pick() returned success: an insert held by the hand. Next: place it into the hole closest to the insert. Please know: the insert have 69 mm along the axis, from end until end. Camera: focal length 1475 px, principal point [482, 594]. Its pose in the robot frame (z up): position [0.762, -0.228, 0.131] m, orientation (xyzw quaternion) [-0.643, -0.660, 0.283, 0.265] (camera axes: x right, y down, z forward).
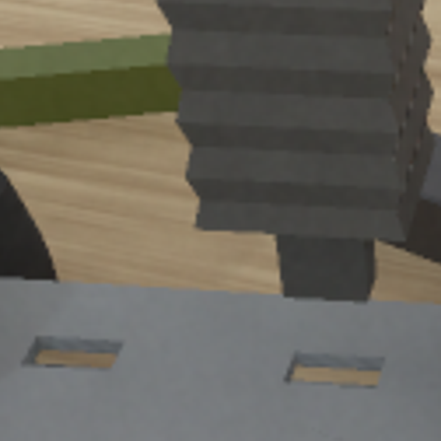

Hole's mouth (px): [334, 369]
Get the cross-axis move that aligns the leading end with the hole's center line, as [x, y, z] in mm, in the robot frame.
[2.0, -0.2, 0.0]
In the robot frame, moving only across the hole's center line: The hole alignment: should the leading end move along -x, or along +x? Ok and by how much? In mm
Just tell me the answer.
2 mm +x
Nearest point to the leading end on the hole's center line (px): [327, 297]
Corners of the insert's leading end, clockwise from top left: [294, 275], [374, 279], [367, 302], [285, 297]
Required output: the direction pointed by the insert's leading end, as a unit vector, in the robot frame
[0.00, 0.00, -1.00]
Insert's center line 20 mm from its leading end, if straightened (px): [315, 142]
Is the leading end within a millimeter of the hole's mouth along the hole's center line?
No
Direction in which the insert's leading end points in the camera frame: [0.01, 0.71, 0.70]
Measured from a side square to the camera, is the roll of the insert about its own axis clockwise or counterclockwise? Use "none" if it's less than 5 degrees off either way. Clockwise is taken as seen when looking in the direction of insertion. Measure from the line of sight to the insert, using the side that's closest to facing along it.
Clockwise
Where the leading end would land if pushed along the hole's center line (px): [337, 361]
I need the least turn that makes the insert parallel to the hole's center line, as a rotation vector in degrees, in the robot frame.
[0, 0, 0]
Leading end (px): [330, 288]
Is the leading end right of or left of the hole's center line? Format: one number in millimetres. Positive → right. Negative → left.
0
